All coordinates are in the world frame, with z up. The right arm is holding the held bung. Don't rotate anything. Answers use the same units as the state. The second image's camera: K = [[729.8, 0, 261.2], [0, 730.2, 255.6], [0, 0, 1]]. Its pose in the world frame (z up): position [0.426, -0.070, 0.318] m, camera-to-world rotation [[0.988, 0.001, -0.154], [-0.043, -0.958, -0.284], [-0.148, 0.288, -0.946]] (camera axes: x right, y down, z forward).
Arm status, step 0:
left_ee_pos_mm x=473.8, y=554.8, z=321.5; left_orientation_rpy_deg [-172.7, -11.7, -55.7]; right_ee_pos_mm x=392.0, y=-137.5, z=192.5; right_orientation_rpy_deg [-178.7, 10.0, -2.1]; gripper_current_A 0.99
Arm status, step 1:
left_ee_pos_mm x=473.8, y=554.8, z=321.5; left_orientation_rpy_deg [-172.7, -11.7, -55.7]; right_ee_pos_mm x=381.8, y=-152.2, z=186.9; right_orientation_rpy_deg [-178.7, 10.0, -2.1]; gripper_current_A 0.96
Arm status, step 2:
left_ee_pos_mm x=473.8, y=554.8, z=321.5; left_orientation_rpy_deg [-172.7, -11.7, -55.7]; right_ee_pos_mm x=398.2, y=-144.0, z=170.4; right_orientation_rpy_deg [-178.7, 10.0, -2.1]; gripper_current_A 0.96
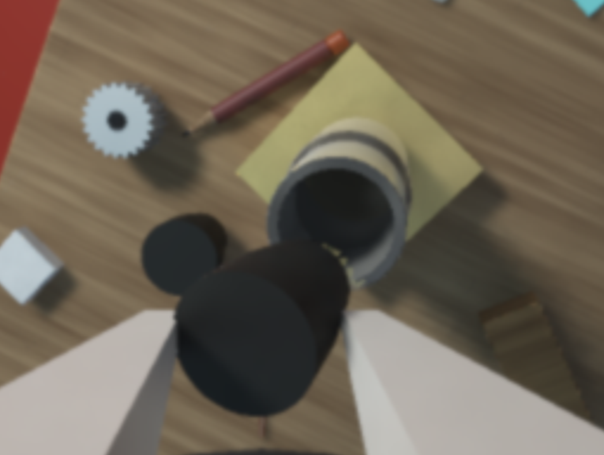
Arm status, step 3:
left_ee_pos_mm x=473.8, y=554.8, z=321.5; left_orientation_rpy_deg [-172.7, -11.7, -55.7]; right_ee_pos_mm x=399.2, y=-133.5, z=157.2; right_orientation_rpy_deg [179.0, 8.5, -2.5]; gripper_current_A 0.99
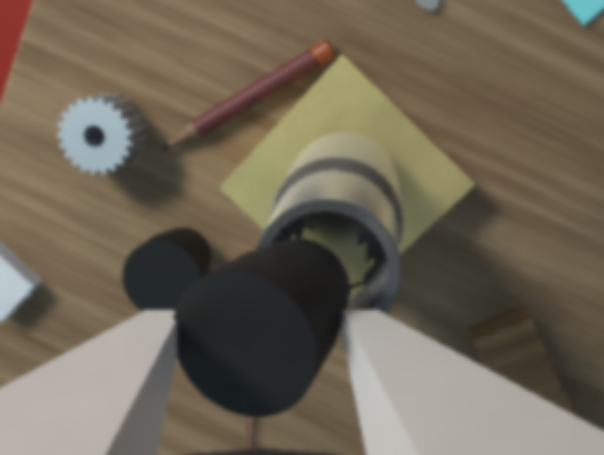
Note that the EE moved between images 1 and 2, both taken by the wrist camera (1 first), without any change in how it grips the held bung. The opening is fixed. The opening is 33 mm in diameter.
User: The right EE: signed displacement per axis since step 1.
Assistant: x=17.4, y=18.7, z=-29.7

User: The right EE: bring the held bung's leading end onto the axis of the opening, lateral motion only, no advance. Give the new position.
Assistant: x=404.8, y=-131.5, z=157.2
